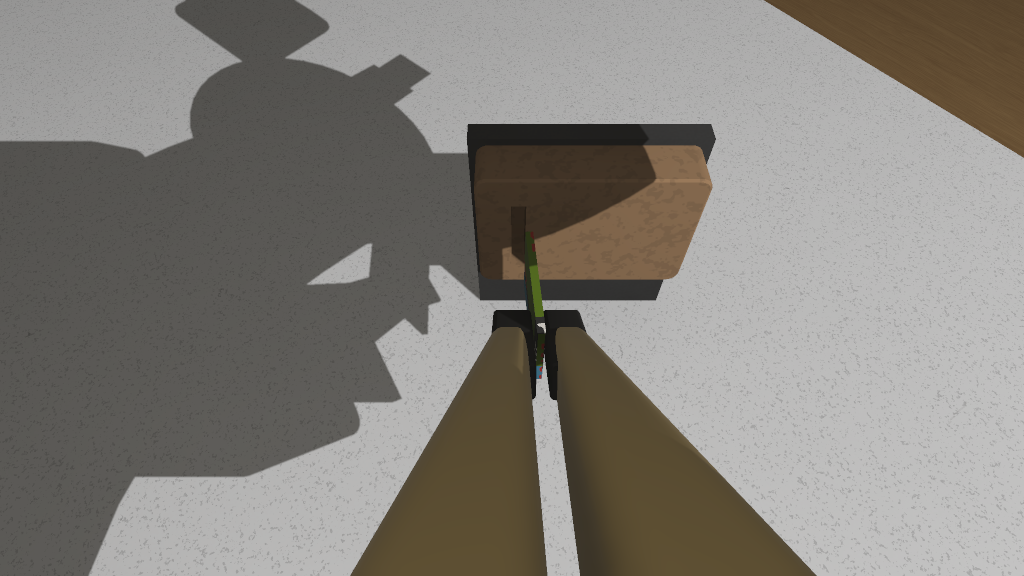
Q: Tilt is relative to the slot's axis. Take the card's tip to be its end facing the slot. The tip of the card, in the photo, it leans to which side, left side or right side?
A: left

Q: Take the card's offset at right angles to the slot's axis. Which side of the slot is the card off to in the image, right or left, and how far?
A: Right, 2.8 mm
